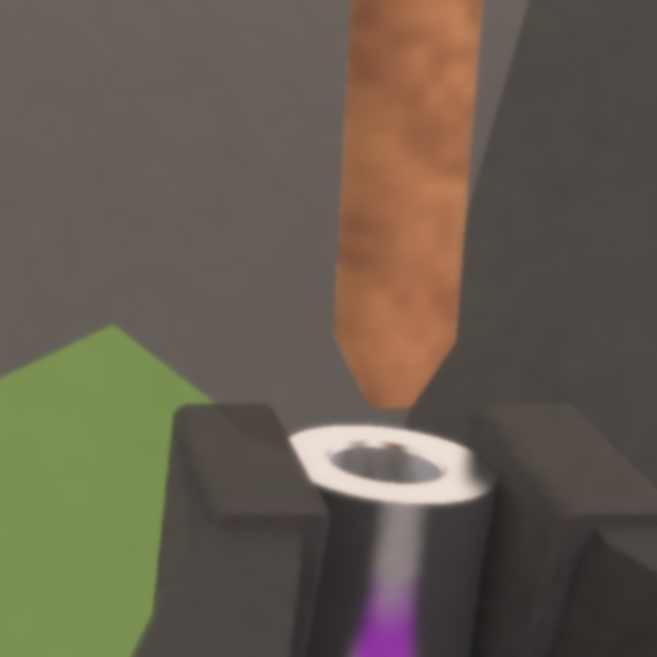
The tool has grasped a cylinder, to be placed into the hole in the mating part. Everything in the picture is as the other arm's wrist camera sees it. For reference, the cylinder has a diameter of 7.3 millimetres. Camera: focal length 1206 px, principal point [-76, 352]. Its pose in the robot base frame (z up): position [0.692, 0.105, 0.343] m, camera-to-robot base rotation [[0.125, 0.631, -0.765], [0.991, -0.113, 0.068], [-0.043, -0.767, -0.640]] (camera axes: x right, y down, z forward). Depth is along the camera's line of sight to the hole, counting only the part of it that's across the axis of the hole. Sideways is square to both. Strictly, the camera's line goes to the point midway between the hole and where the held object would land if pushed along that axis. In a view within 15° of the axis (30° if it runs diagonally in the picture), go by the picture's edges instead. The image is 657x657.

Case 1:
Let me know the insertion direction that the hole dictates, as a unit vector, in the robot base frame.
[0.38, -0.09, -0.92]
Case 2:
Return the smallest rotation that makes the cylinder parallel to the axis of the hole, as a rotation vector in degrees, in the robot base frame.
[-2, 1, -1]
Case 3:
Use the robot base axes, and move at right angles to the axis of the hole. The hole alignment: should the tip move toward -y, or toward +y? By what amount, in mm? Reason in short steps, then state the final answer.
Move to the right ≈ 0.2 mm, along [0.46, 0.88, 0.11]
Move away from the viewer ≈ 11.2 mm, along [-0.80, 0.47, -0.37]
y: 0.2 × 0.88 + 11.2 × 0.47 = 5.4 mm
Answer: +y, 5.4 mm
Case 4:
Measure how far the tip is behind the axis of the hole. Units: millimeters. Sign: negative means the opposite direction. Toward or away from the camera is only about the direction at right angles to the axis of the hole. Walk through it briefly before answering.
Tip at [389, 401], hole at [385, 461]
Gap along the axis ≈ 8.4 mm
Pushed straight in, it lands at [375, 519]
Its miss has a component of 58.6 px toward the viewer
Scale that way ≈ 5.25 px/mm
Offset = 58.6 / 5.25 = 11.2 mm
Answer: -11.2
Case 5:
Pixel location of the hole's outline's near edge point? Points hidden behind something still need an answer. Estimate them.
[383, 480]
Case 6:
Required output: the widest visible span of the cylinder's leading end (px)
47 px
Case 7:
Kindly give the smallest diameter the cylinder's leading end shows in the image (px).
14 px
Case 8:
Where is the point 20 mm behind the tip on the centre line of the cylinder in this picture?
[409, 88]
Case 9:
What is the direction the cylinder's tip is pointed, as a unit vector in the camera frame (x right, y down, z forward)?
[0.04, 0.96, 0.27]
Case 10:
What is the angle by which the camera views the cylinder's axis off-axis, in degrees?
72 degrees
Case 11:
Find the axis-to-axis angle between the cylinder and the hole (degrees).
3 degrees
